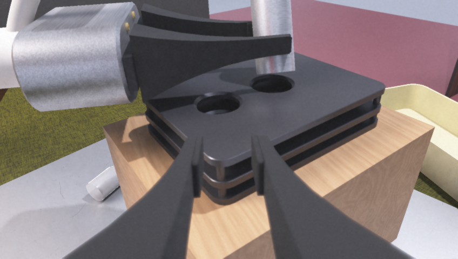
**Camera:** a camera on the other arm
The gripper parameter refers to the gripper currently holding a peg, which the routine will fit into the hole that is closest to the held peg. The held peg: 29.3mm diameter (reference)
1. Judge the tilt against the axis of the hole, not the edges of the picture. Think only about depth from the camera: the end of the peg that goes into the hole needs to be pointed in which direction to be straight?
Away from the camera
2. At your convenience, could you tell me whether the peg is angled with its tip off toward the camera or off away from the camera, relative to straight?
Toward
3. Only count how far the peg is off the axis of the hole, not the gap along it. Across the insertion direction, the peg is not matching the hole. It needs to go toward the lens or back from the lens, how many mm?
Toward the lens, 3 mm.
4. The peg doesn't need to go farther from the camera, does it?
No, it doesn't.
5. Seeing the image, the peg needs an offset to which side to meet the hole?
The left
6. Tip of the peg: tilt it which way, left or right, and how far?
6° to the left
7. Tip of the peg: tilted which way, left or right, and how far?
6° to the right
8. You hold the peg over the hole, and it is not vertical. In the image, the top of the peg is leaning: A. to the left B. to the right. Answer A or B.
A
